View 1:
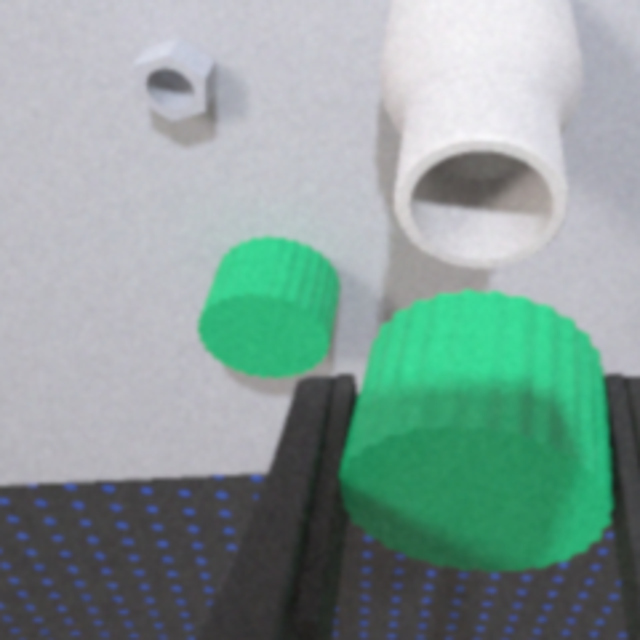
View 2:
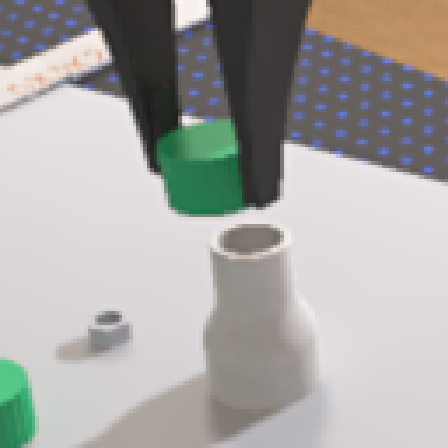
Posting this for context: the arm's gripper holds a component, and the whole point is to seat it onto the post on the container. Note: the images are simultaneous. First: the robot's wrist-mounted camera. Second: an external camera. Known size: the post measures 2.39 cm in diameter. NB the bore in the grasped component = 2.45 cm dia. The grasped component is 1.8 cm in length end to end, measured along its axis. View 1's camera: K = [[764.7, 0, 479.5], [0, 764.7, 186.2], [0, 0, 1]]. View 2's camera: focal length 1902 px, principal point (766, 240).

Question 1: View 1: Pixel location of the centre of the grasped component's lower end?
(485, 371)
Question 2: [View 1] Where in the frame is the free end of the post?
(481, 208)
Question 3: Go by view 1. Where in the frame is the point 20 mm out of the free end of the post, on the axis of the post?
(481, 320)
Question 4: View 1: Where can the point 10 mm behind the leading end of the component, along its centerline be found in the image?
(479, 442)
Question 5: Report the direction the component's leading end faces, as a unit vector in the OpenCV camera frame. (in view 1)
[0.08, -0.62, 0.78]
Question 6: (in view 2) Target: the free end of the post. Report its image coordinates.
(250, 238)
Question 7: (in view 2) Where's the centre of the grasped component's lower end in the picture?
(219, 195)
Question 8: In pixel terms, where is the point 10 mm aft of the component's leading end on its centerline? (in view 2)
(214, 164)
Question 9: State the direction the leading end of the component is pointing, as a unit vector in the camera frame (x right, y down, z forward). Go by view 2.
[0.03, 0.90, 0.44]
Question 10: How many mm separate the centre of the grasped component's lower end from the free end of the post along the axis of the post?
19.4 mm
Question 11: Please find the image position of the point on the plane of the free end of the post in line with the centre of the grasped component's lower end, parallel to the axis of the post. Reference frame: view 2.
(226, 253)
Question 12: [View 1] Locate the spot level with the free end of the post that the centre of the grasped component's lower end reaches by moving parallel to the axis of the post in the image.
(485, 262)
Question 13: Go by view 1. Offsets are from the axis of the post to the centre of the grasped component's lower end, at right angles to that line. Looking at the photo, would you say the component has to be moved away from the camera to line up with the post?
No
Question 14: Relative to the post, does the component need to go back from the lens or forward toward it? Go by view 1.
Forward toward the lens, 10.3 mm.
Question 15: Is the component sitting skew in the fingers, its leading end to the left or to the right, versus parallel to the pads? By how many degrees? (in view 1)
4.7° right
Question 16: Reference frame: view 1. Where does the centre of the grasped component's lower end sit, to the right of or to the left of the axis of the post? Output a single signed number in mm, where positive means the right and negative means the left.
0.5
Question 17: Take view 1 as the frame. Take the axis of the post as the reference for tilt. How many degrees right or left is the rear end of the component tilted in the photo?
4.7° left.
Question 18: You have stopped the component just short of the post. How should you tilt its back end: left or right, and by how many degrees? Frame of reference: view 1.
Right, 4.7°
